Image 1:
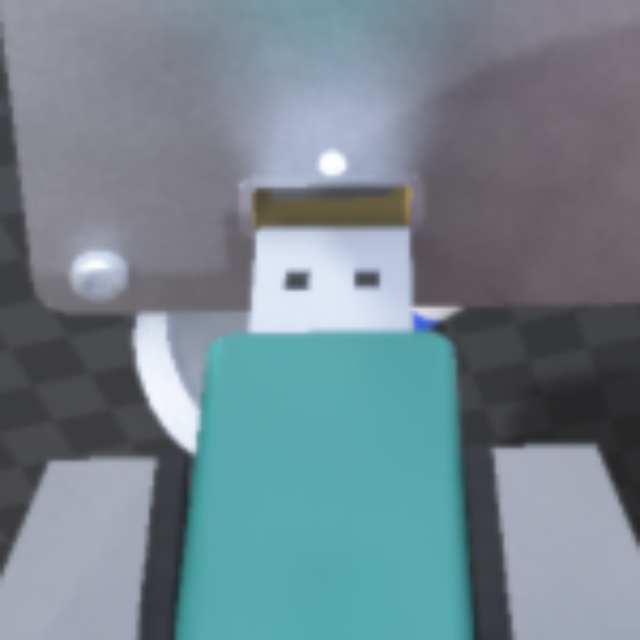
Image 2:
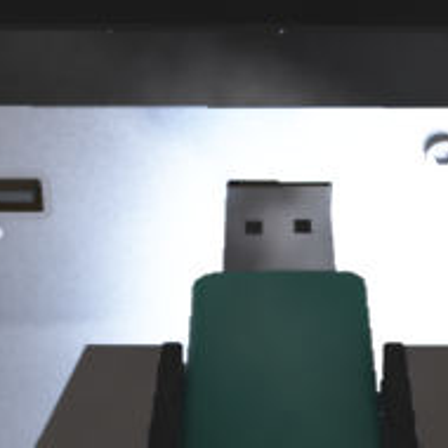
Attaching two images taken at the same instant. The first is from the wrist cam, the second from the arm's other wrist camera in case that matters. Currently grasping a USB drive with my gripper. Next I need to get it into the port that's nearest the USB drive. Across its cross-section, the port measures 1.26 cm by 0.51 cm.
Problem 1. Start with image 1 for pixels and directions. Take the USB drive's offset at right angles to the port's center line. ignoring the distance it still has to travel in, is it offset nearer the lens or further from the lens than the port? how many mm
further from the lens, 1.9 mm

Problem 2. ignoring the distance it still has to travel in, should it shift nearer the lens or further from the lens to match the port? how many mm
nearer the lens, 1.9 mm

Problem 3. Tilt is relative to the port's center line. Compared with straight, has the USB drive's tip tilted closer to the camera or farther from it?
Farther from the camera.
